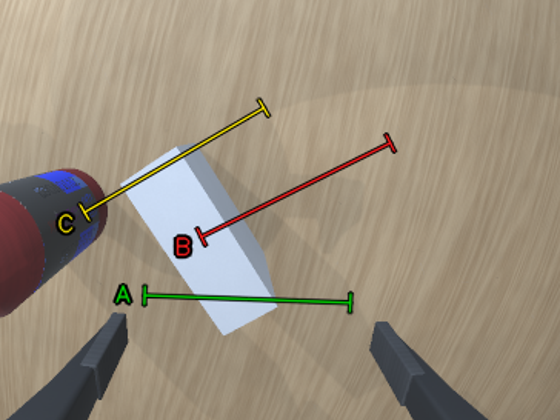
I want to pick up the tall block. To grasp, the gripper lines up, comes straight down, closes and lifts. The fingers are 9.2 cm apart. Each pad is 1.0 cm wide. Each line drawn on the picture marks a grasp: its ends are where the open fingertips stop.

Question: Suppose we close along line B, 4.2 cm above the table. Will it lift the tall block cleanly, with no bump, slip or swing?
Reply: No
